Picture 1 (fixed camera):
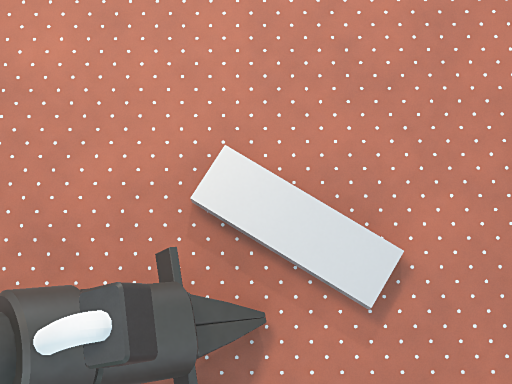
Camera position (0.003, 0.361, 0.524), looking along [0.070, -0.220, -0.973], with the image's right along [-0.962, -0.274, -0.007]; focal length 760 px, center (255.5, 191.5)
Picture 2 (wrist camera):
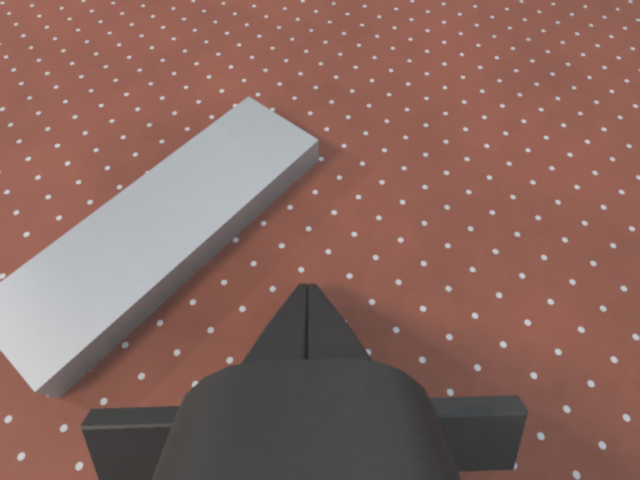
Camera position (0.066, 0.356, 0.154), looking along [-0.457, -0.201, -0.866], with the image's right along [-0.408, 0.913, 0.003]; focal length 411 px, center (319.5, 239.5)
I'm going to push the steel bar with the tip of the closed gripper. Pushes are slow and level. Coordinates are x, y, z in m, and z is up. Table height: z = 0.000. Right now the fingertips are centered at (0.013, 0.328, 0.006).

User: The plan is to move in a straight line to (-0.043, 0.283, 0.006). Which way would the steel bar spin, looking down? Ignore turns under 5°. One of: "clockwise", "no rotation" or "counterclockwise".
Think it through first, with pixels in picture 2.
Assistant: The push goes from (307, 295) to (270, 157).
In picture 2, it goes mostly up.
The center of mass is at (169, 222).
The push's line passes right of the center of mass.
Pushing up, right of the center of mass, turns it counterclockwise.
Answer: counterclockwise
